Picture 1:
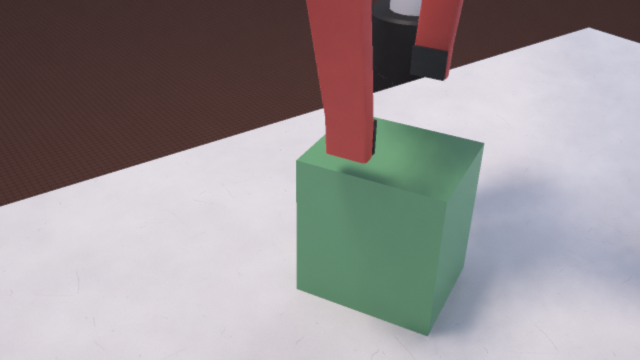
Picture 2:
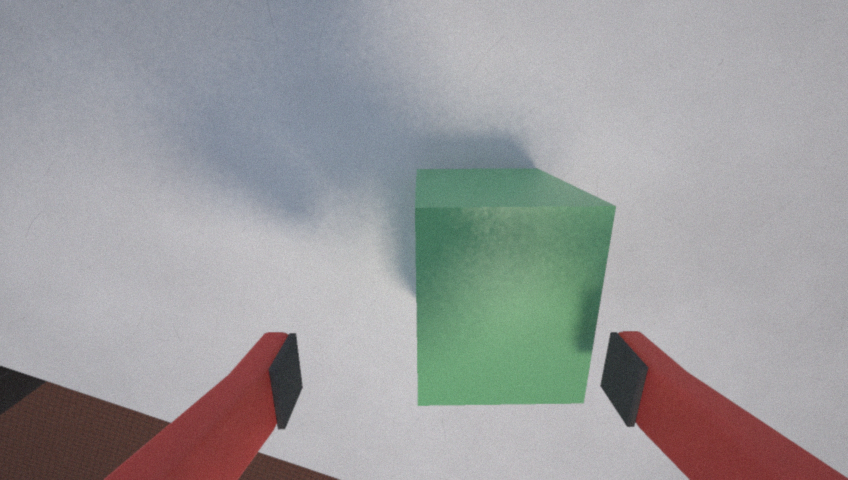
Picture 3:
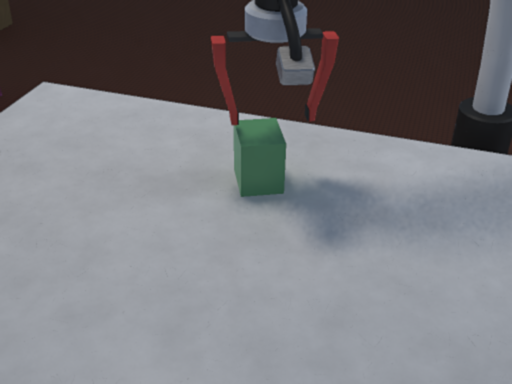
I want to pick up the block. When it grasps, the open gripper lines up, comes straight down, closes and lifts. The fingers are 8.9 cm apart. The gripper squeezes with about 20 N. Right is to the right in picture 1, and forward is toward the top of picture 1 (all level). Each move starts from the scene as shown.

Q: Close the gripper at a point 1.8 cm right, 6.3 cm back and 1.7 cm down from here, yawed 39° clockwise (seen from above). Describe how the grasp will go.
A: It slips out as the fingers close.

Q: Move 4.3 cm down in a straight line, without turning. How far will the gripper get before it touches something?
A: About 1.3 cm

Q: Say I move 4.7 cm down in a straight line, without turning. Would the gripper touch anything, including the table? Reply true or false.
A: true

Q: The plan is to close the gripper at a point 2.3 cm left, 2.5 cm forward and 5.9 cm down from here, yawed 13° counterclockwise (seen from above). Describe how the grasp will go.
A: A finger hits the block on the way in.

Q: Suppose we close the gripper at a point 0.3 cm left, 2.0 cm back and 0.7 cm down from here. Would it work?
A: No

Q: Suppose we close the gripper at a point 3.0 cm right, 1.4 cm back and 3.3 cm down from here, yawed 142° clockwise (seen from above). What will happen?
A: It slips out as the fingers close.
